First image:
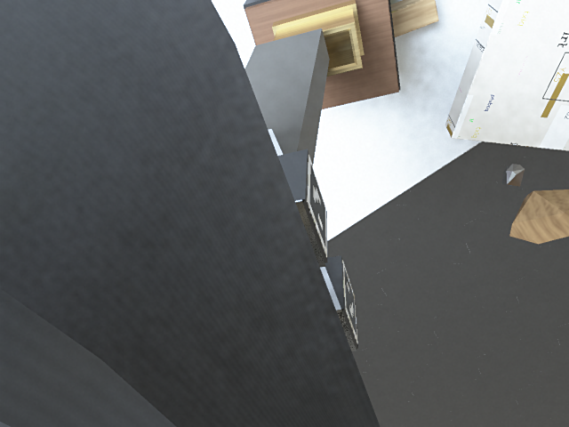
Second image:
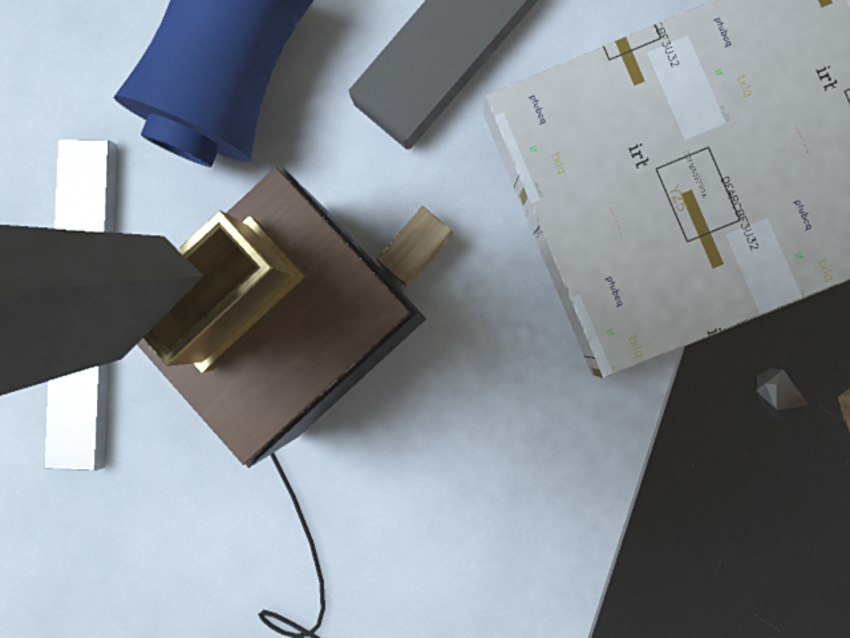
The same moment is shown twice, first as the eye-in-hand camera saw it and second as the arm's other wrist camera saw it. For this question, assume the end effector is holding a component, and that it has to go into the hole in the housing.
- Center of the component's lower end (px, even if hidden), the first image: x=292, y=51
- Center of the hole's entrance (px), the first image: x=317, y=56
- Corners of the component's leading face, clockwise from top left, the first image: x=258, y=46, x=320, y=30, x=326, y=56, x=267, y=70
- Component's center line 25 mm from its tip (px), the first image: x=284, y=77
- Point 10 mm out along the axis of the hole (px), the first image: x=317, y=64
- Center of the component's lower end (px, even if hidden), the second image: x=145, y=298
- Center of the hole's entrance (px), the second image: x=192, y=287
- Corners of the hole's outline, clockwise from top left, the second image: x=130, y=308, x=218, y=226, x=255, y=267, x=166, y=349
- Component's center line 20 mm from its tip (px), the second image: x=101, y=303
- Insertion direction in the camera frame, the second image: [0.05, 0.03, 1.00]
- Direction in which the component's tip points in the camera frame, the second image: [0.05, -0.10, 0.99]
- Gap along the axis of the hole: 2.1 mm
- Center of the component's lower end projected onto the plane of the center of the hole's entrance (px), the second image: x=149, y=298
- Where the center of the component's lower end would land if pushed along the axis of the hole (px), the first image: x=292, y=49
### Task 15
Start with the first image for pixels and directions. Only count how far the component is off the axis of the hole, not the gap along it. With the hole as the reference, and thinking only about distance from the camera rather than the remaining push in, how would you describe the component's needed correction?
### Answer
Further from the camera
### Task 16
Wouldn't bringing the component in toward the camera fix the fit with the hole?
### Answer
No
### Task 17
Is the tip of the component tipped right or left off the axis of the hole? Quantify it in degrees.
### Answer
3° right
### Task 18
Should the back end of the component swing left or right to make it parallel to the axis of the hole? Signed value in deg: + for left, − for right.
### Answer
-3
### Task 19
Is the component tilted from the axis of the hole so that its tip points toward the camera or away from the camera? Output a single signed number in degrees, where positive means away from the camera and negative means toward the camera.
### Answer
-7
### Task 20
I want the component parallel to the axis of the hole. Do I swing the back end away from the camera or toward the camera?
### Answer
Toward
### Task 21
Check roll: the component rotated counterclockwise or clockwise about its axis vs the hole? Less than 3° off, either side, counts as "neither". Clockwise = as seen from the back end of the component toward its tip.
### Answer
neither
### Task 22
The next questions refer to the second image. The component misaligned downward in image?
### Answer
Yes
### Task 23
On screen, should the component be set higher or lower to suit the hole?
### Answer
higher
